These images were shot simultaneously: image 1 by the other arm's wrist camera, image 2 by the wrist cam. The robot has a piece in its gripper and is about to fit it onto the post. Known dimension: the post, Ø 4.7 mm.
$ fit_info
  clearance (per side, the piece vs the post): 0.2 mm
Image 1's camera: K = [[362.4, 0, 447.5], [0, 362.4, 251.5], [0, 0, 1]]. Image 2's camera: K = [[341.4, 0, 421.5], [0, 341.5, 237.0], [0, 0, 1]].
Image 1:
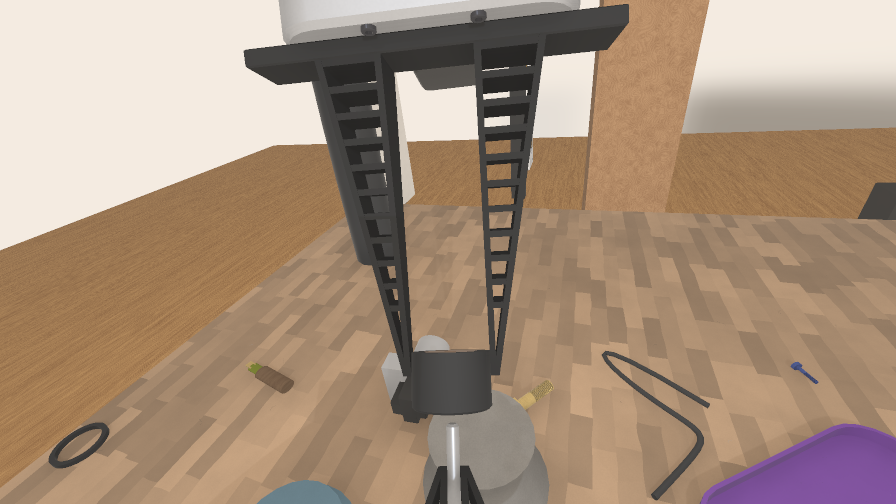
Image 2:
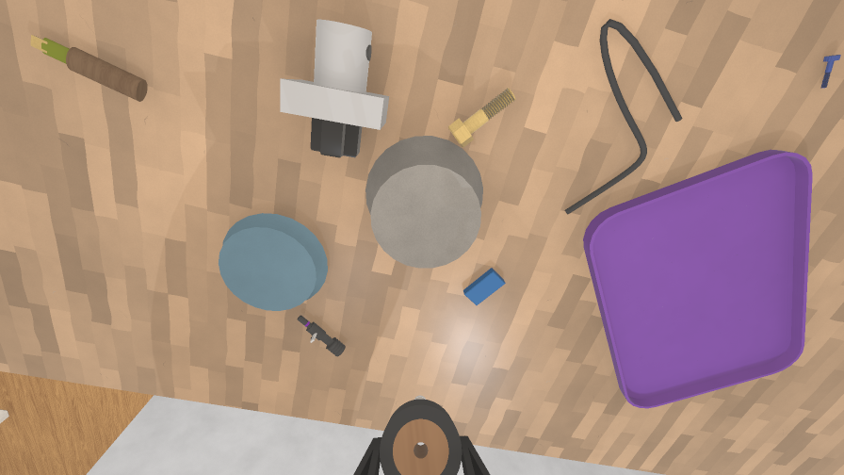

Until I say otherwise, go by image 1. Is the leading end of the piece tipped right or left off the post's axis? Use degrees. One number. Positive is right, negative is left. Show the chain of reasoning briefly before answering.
Leading end at (452, 407)
20 mm back along its center line: (450, 351)
If it were straight, that would be at (450, 351)
The difference has a component of 0.0 px left
At about 2.59 px/mm, that's 0.0 / 2.59 = 0.0 mm
Its rear end leans asin(0.0 / 20) = 0° that way
So: 0

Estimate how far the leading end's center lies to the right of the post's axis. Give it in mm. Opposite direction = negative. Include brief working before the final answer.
Leading end at (452, 407), post at (452, 423)
Gap along the axis ≈ 5.6 mm
Pushed straight on, it lands at (452, 423)
Its miss has a component of 0.0 px right
Scale that way ≈ 2.7 px/mm
Offset = 0.0 / 2.7 = 0.0 mm
So: 0.0
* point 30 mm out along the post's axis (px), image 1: (450, 340)
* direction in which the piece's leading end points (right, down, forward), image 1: [0.02, 0.97, -0.22]
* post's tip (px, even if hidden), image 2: (420, 435)
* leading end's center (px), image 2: (420, 438)
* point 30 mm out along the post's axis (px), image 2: (420, 453)
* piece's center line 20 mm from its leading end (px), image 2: (420, 450)
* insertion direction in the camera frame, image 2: [-0.01, 0.33, 0.94]
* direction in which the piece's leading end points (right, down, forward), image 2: [-0.01, 0.33, 0.94]
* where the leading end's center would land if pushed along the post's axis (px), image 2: (420, 435)
